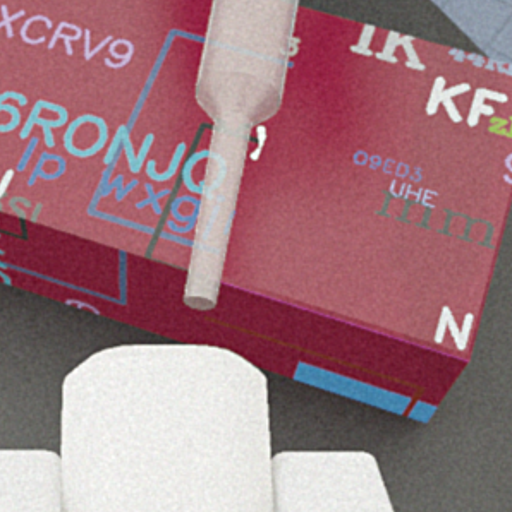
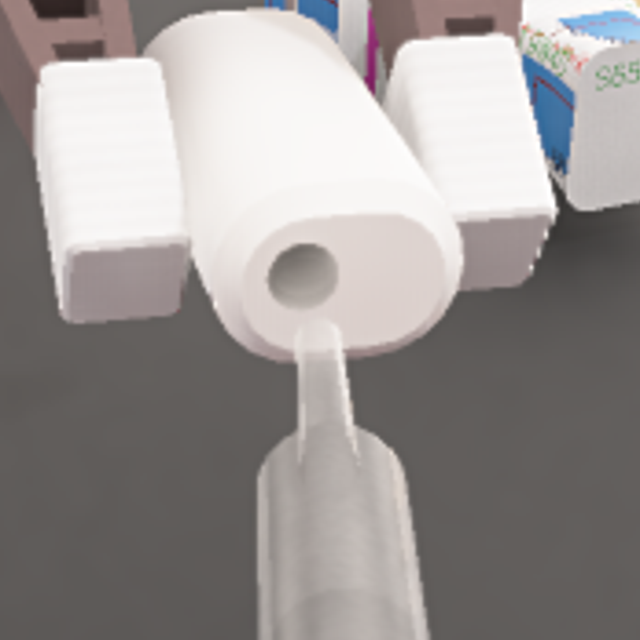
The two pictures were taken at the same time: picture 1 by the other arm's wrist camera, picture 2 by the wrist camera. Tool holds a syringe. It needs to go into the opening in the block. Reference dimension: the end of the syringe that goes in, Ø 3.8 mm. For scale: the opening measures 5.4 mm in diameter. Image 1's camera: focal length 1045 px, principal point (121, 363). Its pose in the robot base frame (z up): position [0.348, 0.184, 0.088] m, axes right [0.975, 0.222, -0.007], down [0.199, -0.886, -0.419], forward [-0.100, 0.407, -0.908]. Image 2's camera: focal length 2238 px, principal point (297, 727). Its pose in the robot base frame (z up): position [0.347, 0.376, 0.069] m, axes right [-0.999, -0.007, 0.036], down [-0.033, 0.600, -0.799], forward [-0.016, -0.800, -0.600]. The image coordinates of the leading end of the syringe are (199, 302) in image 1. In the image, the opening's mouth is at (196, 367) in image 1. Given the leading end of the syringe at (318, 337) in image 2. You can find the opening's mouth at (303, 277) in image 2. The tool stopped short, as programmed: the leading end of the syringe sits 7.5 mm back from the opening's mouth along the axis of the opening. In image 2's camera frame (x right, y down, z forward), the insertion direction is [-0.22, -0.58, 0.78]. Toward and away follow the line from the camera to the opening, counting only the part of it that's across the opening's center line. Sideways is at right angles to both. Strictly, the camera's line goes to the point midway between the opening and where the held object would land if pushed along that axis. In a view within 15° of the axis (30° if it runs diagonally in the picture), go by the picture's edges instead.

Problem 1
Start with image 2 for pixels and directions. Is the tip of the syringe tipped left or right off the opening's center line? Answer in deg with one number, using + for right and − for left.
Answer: 8.3
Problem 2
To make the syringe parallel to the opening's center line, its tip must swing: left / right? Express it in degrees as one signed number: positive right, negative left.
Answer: -8.3
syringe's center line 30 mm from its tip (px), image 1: (245, 54)
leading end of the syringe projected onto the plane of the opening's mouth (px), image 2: (295, 292)
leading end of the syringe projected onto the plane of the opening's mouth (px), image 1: (201, 371)
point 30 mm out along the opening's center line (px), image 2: (408, 480)
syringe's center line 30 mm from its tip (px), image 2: (334, 533)
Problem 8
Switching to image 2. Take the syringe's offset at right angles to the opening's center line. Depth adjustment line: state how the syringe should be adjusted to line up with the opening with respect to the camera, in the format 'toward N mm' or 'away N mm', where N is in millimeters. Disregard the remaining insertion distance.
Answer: toward 0.8 mm
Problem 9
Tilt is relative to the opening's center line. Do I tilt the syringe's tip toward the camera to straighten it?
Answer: Yes.
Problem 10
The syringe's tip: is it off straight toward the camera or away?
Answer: Away, by 8.4°.
